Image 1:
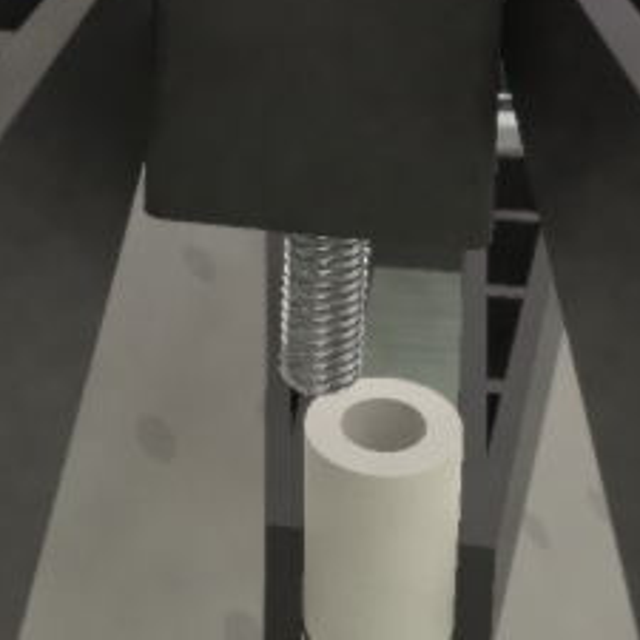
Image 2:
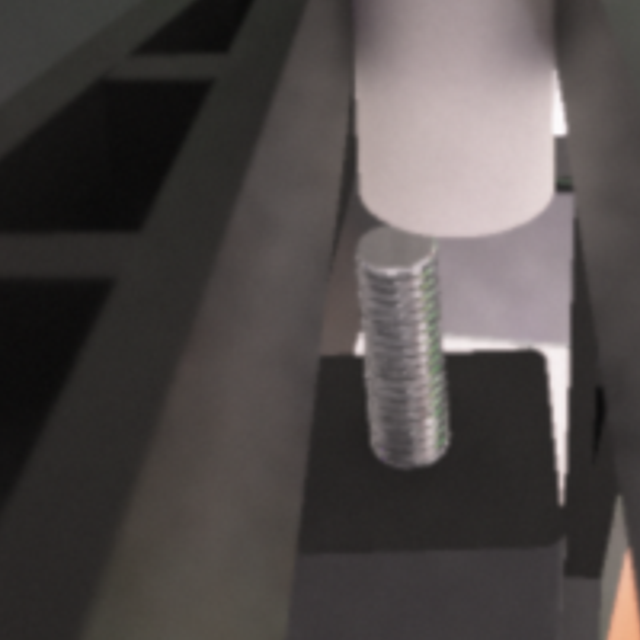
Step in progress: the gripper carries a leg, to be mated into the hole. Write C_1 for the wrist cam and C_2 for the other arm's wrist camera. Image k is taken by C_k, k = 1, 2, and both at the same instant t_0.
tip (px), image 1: (320, 372)
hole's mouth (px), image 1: (383, 424)
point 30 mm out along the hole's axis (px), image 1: (390, 166)
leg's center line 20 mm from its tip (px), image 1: (329, 191)
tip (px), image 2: (395, 245)
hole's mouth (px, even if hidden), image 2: (456, 185)
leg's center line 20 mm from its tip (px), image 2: (408, 413)
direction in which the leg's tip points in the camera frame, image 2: [-0.06, -0.90, -0.42]
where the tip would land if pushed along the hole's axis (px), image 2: (392, 136)
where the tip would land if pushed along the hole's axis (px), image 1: (319, 473)

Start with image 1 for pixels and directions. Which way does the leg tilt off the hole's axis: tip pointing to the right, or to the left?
left

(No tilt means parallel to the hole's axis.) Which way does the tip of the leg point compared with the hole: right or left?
Left

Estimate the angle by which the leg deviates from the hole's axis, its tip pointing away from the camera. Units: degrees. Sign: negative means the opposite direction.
1.6

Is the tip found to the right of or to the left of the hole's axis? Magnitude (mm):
6 mm left

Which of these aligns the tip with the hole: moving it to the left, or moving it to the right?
right

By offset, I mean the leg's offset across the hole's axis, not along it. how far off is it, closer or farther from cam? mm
closer, 8 mm

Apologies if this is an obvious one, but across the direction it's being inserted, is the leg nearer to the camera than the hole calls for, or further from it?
nearer
